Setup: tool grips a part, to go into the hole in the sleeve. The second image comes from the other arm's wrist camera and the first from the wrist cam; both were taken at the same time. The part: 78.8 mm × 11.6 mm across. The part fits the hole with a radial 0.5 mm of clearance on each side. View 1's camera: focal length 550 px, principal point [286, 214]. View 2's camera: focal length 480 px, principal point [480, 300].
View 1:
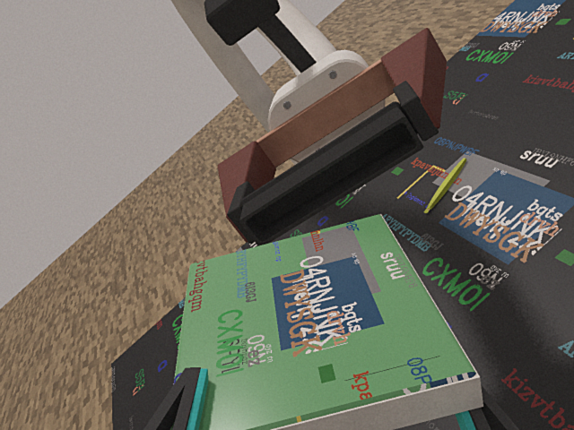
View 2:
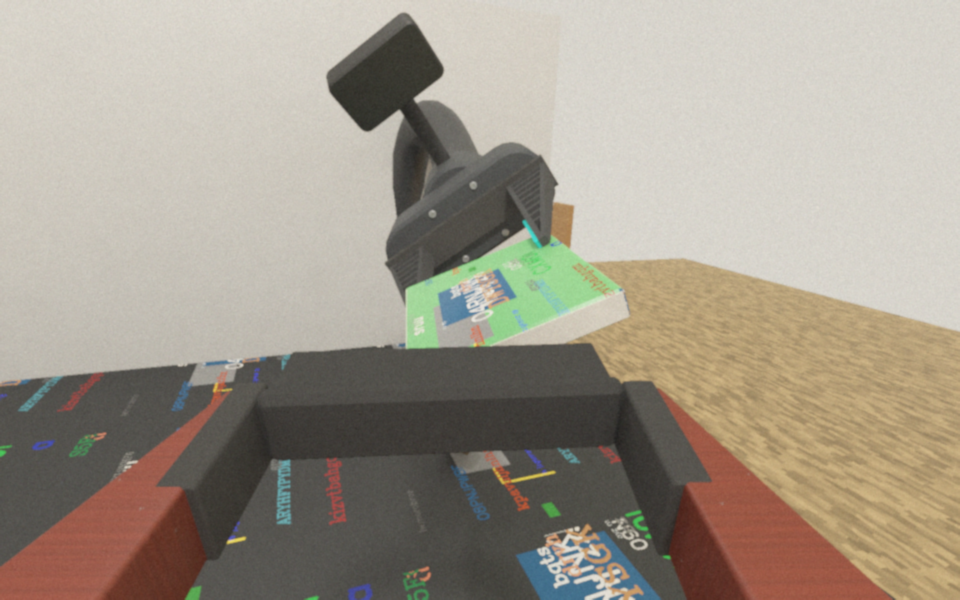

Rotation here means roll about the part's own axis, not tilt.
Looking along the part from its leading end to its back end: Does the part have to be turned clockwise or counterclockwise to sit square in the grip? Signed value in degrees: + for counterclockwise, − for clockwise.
+14
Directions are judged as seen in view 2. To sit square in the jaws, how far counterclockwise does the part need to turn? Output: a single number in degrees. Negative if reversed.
+14
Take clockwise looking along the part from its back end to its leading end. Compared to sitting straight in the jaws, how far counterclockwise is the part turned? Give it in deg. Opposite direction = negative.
+14
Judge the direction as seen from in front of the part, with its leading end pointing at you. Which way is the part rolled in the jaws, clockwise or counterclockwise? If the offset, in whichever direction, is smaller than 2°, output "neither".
Clockwise
